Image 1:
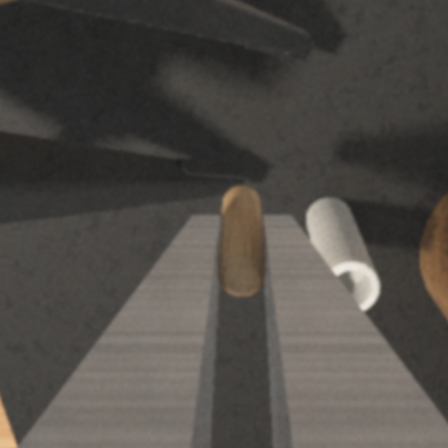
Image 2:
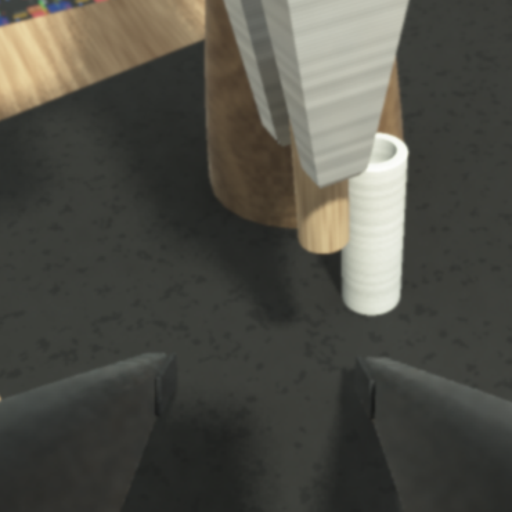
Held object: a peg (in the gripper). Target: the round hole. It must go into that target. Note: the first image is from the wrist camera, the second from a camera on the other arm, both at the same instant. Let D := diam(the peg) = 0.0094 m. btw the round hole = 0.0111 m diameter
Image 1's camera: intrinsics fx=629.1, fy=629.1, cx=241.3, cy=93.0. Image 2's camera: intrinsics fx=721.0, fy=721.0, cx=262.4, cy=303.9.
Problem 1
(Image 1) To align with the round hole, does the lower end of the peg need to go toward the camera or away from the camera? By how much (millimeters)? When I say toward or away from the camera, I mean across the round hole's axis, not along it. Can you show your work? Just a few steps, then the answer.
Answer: Image 1: tip at (241, 201), round hole at (351, 288)
Image 2: tip at (324, 242), round hole at (372, 150)
Let g be the gap along the axis, d the offset away from image 1's camera, and s the offset to the right in image 1
s ≈ -23.8 mm
In image 1 it looks -27.4 mm out along the axis: 0.52 g + 0.85 d + 0.11 s = -27.4
In image 2 it looks -16.6 mm out along the axis: 0.84 g + 0.36 d + 0.4 s = -16.6
Solving: g = 5.5 mm, d = -32.5 mm
=> Away, 32.5 mm
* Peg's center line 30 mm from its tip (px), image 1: (241, 257)
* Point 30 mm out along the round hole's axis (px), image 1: (374, 358)
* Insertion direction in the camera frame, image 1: [0.00, -0.22, 0.98]
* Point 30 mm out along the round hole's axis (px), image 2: (374, 20)
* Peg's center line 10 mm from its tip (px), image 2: (322, 198)
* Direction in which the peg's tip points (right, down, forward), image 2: [0.09, 0.71, 0.69]
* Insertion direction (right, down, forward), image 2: [0.09, 0.71, 0.69]
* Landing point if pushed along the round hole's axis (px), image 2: (325, 265)
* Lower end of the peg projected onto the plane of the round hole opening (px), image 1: (241, 193)
